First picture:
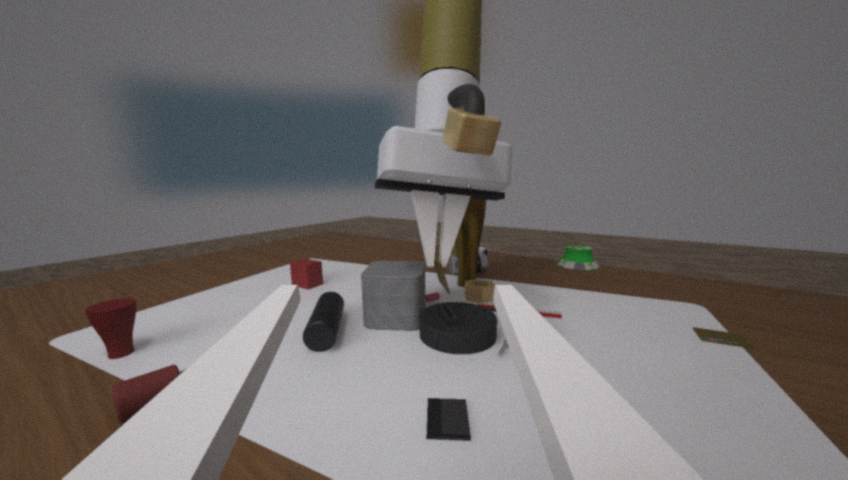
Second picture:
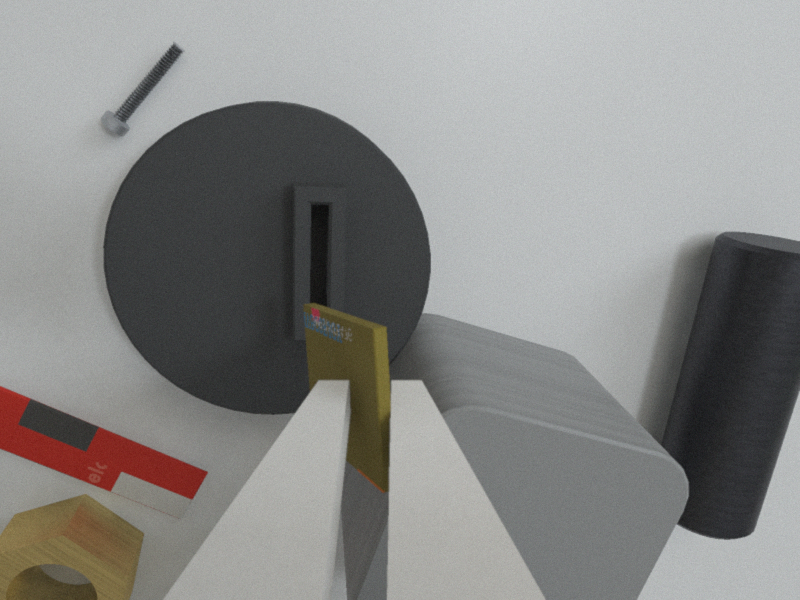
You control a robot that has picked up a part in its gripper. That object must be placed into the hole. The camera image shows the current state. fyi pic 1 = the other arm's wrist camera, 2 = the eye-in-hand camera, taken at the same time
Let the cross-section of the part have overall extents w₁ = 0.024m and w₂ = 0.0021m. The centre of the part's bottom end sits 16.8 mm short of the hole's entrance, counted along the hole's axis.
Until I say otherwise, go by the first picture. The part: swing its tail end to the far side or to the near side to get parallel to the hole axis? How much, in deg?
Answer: Far side, 16°
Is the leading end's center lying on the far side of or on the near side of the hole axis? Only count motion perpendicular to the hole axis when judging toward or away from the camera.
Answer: Far side
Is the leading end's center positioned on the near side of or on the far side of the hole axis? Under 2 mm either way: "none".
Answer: Far side
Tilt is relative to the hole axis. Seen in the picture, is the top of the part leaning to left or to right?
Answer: left
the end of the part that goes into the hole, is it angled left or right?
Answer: right
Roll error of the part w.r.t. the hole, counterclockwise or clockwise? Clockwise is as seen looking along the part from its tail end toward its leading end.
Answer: Counterclockwise
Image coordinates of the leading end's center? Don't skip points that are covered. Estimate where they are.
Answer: (444, 286)
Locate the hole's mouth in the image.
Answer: (447, 310)
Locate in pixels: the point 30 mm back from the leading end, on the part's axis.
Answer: (435, 258)
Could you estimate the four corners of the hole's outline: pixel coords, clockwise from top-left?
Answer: (442, 305), (445, 305), (454, 316), (450, 316)
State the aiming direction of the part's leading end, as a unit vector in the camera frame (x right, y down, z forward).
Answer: [0.29, 0.86, 0.43]
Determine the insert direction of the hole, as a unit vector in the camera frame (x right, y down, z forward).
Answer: [0.02, 0.98, 0.20]
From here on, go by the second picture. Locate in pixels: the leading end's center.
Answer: (313, 367)
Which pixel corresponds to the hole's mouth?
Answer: (319, 267)
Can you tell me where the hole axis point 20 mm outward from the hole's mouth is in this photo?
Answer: (320, 297)
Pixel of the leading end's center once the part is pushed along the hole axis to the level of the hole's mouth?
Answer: (313, 335)
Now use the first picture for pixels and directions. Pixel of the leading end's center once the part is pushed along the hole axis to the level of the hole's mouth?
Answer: (444, 304)
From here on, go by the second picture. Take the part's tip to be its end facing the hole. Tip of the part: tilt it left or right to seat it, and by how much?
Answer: Right by 19°
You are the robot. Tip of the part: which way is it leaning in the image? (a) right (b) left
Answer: b
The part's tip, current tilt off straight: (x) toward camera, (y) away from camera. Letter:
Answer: y
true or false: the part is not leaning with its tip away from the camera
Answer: false
